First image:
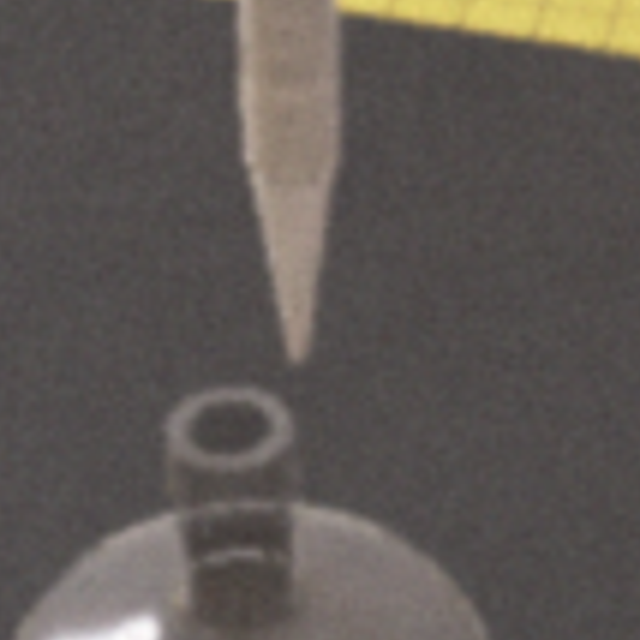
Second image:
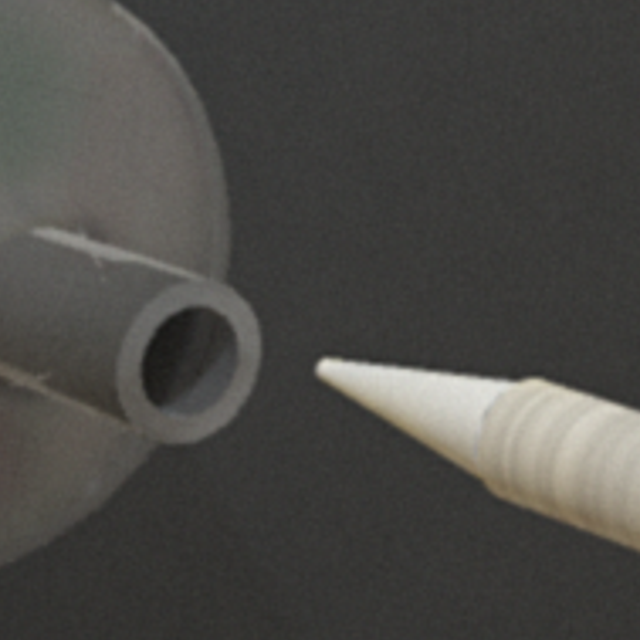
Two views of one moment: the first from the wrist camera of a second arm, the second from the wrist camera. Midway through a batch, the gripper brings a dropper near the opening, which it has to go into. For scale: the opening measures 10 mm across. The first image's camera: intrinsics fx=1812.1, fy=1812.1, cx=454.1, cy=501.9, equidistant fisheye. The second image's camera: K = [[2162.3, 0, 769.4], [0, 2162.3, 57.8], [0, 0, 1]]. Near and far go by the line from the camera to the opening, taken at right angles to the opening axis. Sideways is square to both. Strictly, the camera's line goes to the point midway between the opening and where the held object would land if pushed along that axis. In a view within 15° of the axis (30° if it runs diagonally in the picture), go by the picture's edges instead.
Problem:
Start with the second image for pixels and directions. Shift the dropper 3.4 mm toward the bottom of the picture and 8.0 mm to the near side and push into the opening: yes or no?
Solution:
Yes. It's already straight, so go ahead.
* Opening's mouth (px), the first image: [229, 427]
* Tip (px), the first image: [298, 356]
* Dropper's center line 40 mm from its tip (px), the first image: [289, 40]
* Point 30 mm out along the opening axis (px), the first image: [215, 206]
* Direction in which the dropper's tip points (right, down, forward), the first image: [-0.03, 0.74, 0.67]
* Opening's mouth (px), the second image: [190, 361]
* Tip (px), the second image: [324, 369]
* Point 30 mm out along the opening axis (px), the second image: [406, 442]
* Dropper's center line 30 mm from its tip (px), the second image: [554, 450]
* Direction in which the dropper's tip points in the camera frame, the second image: [-0.74, -0.12, 0.66]
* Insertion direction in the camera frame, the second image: [-0.74, -0.12, 0.66]
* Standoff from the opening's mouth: 7.7 mm
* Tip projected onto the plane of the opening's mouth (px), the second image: [273, 351]
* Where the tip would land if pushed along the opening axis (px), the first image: [300, 409]
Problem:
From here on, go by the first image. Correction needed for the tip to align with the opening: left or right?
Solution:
Left
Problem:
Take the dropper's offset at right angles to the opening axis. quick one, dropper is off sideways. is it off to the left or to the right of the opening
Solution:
to the right
